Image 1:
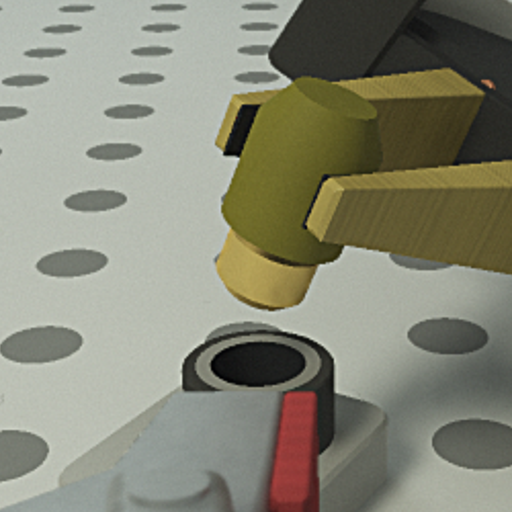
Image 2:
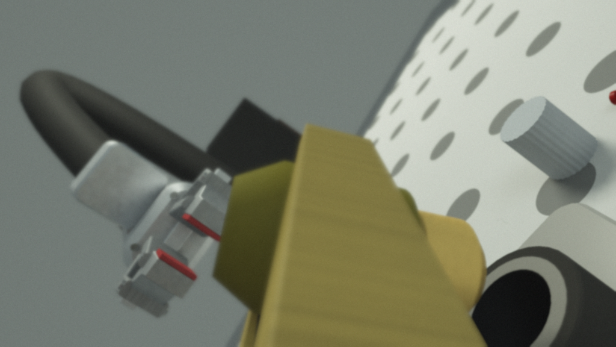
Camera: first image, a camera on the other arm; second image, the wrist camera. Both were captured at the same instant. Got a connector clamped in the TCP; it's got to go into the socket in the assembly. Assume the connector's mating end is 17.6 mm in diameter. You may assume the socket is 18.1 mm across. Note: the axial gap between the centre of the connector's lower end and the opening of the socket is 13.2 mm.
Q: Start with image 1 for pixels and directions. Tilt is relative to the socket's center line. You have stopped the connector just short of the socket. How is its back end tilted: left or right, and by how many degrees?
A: Right, 21.5°
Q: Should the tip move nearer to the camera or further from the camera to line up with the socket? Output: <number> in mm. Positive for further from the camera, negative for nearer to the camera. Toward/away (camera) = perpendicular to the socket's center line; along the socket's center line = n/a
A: -3.7
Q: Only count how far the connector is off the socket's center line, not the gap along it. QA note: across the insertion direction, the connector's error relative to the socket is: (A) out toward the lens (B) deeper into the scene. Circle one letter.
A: B
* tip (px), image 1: (255, 291)
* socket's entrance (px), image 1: (258, 363)
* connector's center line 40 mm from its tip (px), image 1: (335, 100)
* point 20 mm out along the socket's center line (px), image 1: (255, 266)
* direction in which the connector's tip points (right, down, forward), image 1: [-0.37, 0.82, 0.45]
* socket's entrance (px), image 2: (507, 313)
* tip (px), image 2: (463, 273)
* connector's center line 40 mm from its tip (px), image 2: (227, 226)
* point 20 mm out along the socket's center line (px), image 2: (420, 252)
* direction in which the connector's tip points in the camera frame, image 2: [0.96, 0.22, 0.17]
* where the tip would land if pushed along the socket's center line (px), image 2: (522, 314)
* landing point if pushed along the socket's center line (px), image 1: (257, 354)
